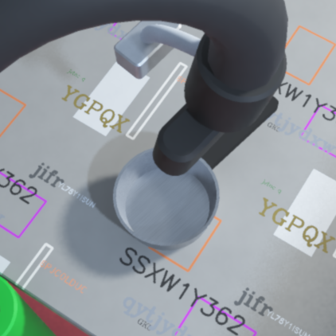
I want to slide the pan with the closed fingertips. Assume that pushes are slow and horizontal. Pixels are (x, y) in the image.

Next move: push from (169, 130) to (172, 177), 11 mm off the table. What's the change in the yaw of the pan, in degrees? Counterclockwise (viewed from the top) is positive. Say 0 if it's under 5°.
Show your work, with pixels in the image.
In the image, it goes mostly down.
The center of mass is at (173, 196).
The push's line passes through the center of mass.
Pushing down, through the center of mass, slides it with almost no turn.
Answer: 0
